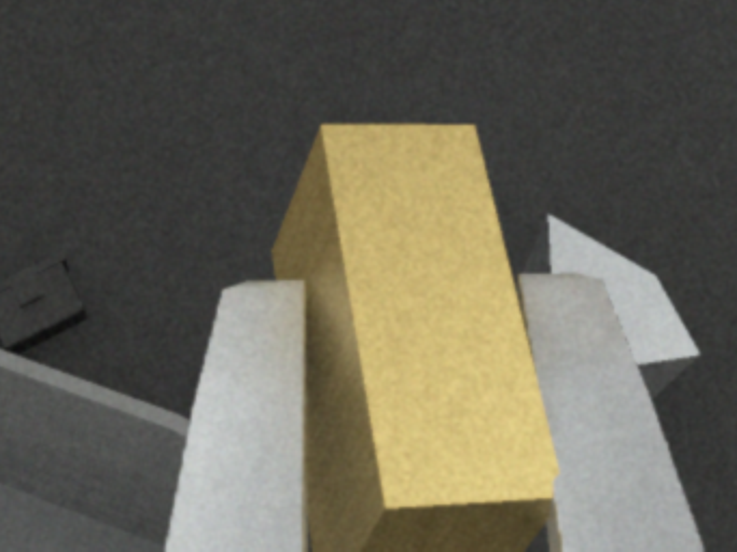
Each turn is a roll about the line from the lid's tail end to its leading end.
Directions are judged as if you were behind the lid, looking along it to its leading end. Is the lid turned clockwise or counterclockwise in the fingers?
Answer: clockwise

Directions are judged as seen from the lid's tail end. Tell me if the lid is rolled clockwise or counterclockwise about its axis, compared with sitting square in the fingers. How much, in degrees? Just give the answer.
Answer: clockwise, 14°

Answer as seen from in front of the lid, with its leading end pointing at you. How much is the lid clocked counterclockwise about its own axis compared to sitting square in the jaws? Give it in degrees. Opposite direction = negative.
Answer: 14

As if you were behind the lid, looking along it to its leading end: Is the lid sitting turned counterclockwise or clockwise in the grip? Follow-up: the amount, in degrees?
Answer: clockwise, 14°
